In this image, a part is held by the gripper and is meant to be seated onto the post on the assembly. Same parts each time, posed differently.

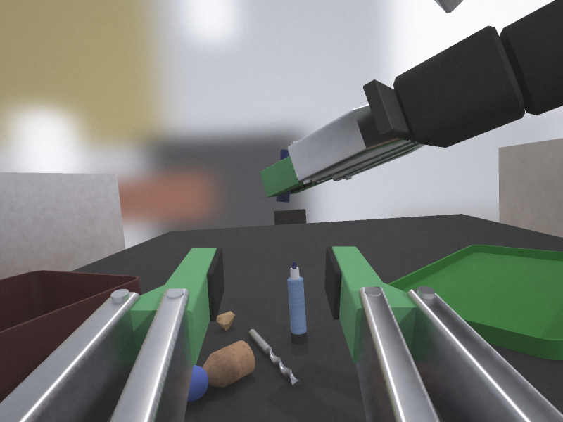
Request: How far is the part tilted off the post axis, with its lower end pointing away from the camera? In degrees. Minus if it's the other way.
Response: -2
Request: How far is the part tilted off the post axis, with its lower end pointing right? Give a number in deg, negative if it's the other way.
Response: -9
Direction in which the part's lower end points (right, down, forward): [-0.09, 0.99, 0.05]

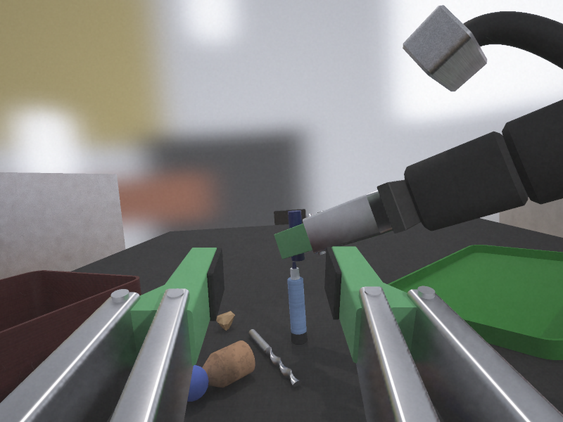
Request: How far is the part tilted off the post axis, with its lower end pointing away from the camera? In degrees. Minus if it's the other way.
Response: 0
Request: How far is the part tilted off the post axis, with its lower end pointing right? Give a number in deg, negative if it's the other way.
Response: 1
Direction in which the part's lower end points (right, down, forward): [0.08, 0.99, 0.09]
